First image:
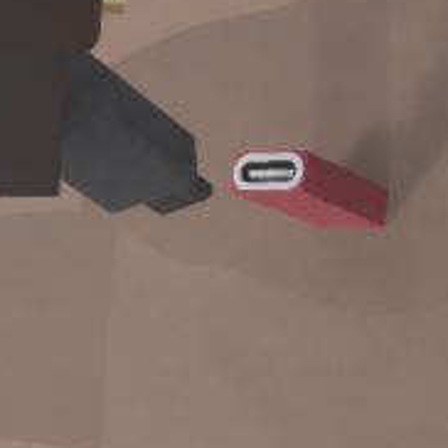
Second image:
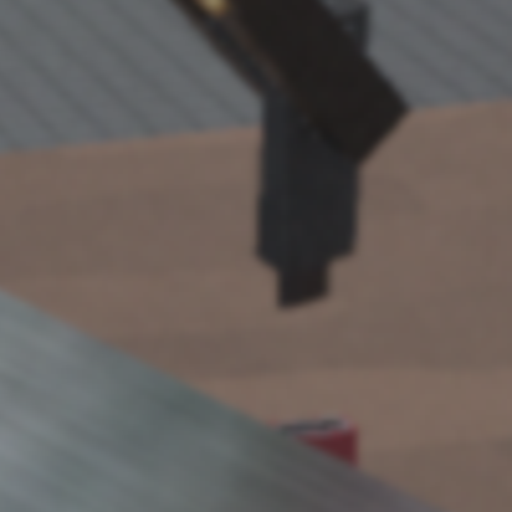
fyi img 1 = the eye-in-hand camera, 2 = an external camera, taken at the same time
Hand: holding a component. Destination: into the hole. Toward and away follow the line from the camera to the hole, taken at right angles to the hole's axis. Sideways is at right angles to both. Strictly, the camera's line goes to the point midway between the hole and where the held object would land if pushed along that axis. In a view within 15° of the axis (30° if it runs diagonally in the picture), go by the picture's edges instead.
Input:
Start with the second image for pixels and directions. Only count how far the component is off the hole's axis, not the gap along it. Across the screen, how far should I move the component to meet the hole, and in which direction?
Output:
1.3 mm to the right
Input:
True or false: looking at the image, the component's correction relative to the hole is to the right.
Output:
True
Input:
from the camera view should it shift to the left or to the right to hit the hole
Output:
to the right
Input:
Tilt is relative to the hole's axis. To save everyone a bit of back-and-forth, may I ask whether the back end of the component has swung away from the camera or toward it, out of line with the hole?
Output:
Toward
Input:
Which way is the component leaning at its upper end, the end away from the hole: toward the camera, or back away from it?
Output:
Toward the camera
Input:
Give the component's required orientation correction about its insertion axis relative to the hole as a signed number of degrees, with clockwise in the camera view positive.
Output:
19.0°
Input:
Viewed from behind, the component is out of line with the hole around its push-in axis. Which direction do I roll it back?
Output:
Clockwise
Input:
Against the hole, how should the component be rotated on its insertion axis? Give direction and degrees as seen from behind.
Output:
Clockwise 19.0°
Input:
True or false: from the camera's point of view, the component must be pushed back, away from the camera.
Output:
False
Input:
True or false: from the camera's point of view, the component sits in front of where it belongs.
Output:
False
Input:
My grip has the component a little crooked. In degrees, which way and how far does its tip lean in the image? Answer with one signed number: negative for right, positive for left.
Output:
2.7°
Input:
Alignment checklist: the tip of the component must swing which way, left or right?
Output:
right
